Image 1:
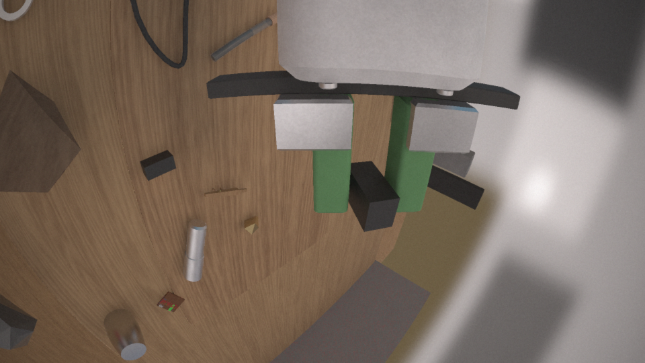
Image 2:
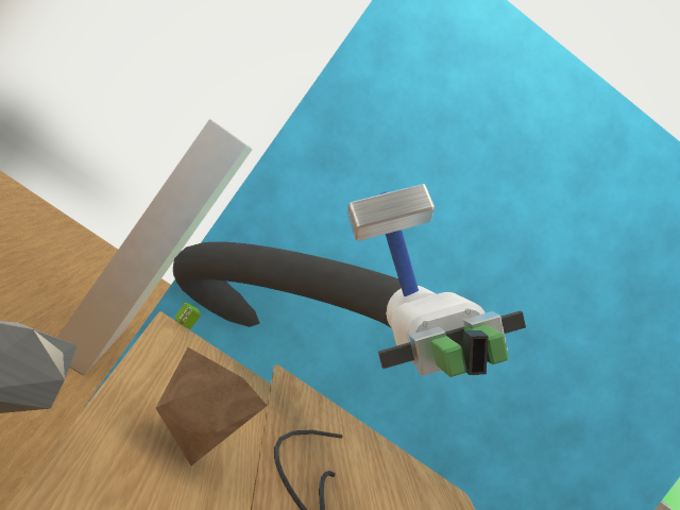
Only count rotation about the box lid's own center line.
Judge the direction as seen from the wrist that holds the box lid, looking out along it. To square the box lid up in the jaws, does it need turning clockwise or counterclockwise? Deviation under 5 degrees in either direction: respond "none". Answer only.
clockwise
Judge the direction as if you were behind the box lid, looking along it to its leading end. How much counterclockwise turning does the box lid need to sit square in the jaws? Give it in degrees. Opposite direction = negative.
-14
